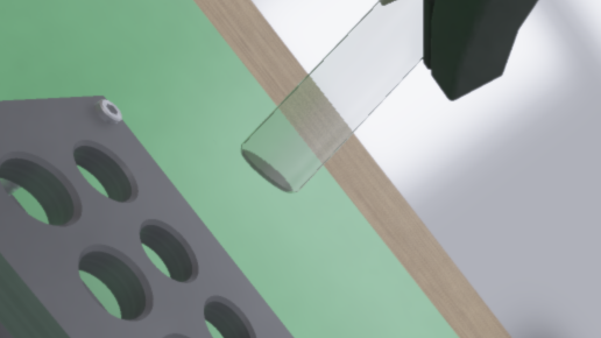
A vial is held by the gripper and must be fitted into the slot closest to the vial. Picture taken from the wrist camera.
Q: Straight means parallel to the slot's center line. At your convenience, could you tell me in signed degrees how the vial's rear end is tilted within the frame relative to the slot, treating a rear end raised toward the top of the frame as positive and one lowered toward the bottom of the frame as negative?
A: +11°

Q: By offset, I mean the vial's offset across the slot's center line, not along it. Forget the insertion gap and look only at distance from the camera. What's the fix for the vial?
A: Move it toward the camera.

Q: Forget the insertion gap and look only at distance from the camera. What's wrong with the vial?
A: Too far from the camera.

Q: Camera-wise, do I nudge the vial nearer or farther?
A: nearer

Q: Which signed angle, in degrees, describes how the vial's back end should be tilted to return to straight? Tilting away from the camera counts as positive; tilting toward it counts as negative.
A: -5°
